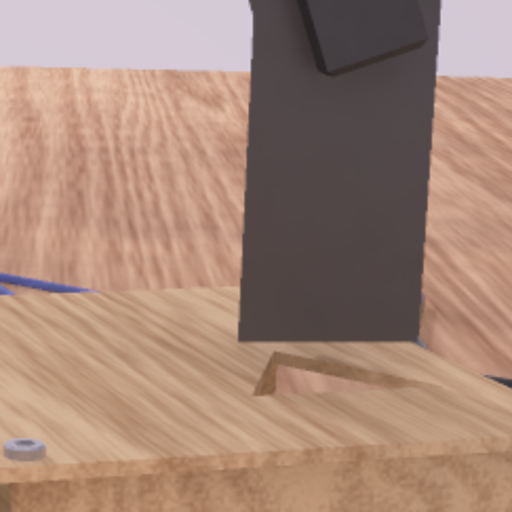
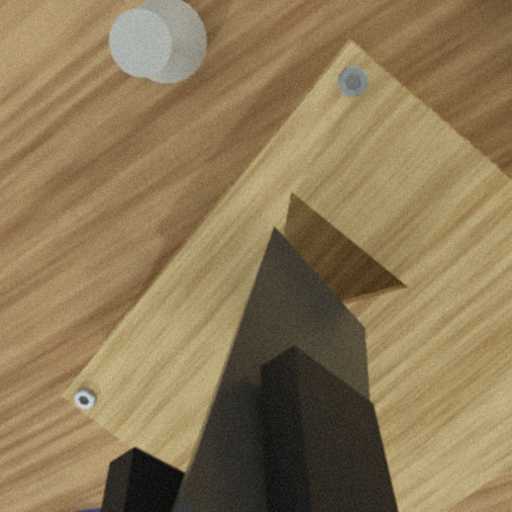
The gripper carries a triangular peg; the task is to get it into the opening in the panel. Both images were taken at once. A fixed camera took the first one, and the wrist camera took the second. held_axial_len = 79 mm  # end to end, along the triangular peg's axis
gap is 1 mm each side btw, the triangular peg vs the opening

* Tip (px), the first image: x=314, y=330
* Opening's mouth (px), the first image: x=322, y=377
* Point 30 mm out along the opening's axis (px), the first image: x=331, y=206
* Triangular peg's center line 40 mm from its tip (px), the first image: x=327, y=106
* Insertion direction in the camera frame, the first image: [-0.02, 0.98, 0.22]
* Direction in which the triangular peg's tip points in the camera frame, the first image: [-0.02, 0.98, 0.22]
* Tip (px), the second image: x=289, y=300
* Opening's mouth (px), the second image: x=321, y=270
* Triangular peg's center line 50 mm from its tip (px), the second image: x=260, y=445
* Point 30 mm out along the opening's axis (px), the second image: x=315, y=332
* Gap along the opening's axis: 6.3 mm
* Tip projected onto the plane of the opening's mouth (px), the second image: x=291, y=288
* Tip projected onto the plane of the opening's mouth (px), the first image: x=312, y=365
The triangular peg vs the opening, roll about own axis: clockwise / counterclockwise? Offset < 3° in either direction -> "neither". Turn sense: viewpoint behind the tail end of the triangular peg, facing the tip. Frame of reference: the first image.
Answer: Clockwise
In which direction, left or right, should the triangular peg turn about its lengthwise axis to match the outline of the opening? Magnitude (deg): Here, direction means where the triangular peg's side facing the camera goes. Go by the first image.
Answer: Right, 10°
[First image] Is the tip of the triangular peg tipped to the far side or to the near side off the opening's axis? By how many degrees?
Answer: 0°
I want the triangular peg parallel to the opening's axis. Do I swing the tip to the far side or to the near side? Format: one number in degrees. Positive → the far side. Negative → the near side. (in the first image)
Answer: 0
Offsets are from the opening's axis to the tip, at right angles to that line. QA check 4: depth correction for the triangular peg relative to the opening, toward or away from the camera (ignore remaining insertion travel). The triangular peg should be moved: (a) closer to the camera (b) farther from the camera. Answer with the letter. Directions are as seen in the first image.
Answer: a
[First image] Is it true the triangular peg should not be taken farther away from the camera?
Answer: Yes
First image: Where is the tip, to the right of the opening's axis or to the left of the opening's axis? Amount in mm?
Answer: Left, 1.8 mm
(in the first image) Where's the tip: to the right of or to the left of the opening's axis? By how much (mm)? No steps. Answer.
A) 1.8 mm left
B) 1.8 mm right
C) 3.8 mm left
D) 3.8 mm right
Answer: A
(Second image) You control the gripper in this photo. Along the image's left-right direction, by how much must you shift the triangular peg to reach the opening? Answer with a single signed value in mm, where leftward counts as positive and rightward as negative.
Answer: -6.3 mm
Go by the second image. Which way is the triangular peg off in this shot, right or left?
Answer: It's off to the left.
